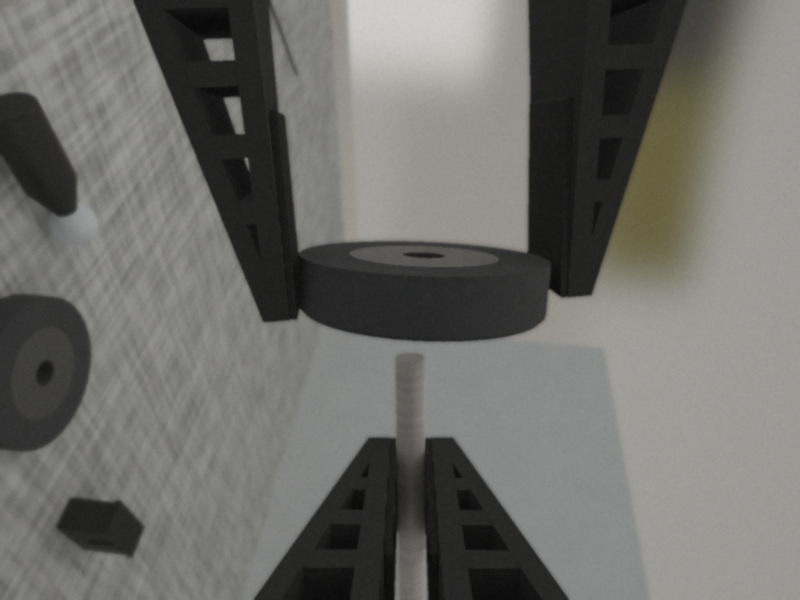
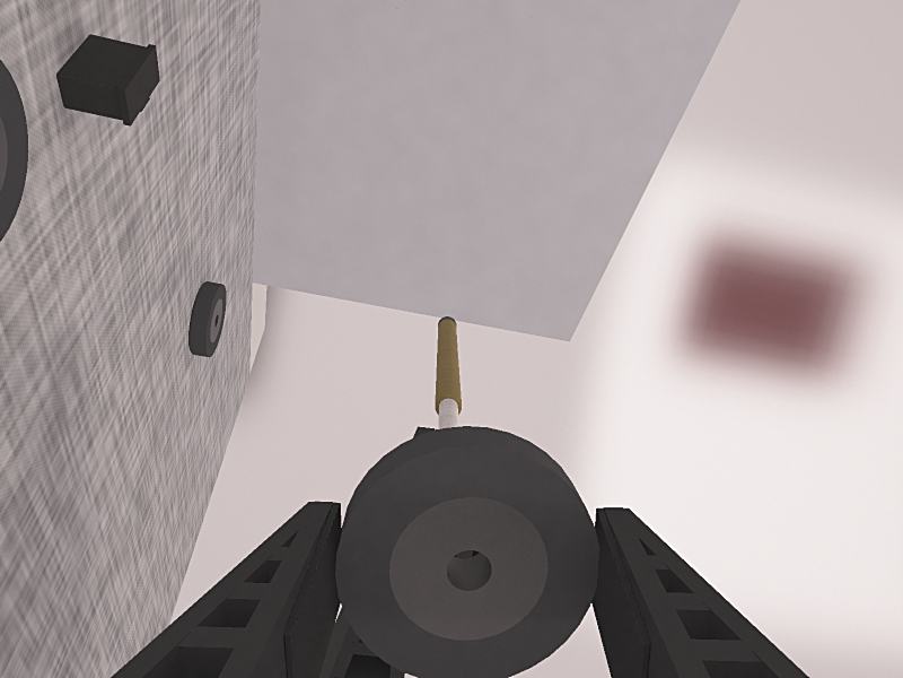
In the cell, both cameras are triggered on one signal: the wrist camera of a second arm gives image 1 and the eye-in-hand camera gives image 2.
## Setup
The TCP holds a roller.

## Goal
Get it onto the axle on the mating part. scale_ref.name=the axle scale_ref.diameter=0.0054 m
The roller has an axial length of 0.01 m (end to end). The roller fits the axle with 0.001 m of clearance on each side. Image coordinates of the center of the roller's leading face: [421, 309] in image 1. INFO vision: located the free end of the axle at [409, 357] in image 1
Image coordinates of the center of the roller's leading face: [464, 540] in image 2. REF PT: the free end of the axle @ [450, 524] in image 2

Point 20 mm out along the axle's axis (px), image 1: [408, 248]

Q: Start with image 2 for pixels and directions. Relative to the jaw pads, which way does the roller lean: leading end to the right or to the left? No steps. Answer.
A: Left

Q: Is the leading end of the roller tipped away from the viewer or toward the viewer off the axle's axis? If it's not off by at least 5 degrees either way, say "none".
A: none

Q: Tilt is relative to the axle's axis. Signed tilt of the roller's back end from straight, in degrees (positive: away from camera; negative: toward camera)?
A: -2°
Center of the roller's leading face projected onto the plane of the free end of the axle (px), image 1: [421, 353]
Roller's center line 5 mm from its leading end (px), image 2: [466, 554]
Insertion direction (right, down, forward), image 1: [0.01, 0.97, 0.25]

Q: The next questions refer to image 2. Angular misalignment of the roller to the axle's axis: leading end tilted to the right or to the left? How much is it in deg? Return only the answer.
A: 3 degrees left
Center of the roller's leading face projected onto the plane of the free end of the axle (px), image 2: [463, 515]

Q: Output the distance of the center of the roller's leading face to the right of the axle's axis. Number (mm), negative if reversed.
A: 3
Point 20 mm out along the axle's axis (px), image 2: [451, 588]

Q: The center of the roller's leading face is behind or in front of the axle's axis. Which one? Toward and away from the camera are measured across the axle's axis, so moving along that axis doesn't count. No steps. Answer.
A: In front

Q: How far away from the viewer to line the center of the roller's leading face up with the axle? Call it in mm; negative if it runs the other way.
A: 2
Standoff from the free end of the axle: 9 mm

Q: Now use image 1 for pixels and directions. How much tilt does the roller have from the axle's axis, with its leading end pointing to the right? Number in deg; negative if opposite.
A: -3

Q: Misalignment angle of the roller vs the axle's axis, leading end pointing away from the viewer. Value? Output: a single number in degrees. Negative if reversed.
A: -2
